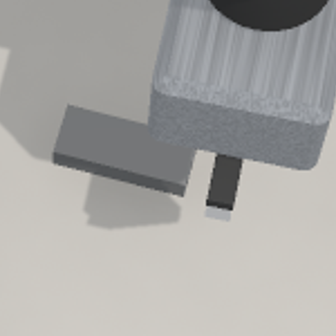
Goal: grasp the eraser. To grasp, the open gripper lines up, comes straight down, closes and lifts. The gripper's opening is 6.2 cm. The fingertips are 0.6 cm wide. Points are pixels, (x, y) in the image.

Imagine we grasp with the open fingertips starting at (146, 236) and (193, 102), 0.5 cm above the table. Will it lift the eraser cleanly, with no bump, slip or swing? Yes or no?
Yes
